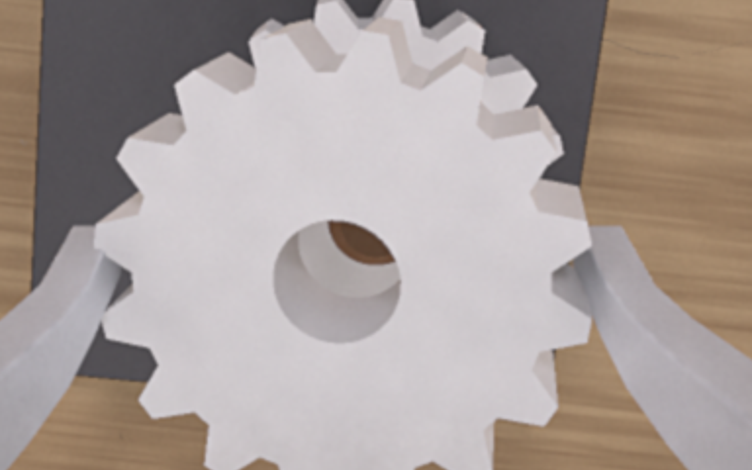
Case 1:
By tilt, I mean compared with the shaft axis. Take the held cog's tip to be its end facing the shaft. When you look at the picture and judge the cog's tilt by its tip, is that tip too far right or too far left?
The tip is too far right.
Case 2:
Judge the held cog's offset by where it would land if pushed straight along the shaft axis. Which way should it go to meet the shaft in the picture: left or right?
Right
